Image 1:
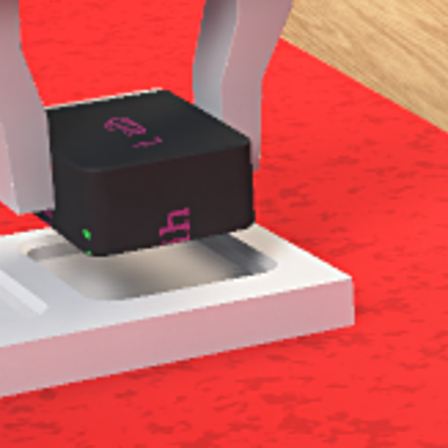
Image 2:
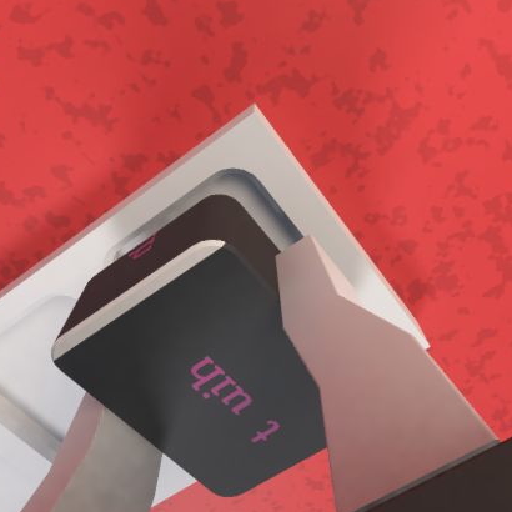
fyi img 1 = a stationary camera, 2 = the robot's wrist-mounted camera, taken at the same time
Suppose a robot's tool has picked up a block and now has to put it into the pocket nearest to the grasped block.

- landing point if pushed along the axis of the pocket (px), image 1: (136,254)
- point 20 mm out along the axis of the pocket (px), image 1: (138,176)
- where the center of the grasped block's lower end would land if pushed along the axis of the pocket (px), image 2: (228,293)
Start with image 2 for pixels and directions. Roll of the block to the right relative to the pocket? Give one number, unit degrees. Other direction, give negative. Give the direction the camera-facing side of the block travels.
0
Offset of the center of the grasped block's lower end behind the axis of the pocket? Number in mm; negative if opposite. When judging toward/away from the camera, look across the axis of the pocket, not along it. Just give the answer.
-1
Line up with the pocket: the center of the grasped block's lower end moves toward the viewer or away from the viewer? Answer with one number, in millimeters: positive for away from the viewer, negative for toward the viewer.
+1
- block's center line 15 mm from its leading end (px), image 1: (128,153)
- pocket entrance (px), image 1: (145,255)
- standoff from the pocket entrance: 11 mm
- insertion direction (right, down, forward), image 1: [0.05, 0.96, 0.29]
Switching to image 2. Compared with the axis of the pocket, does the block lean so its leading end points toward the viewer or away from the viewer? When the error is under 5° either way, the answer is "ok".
ok
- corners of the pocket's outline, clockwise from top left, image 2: (100,264), (237,166), (365,325), (238,401)
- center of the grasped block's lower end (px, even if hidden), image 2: (226,318)
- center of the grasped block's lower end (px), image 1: (132,211)
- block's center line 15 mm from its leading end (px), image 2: (223,364)
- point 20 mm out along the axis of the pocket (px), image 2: (235,346)
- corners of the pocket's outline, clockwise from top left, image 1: (18,242), (184,212), (278,267), (101,301)
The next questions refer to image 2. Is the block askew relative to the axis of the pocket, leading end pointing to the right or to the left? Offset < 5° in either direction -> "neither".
neither
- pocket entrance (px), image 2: (238,296)
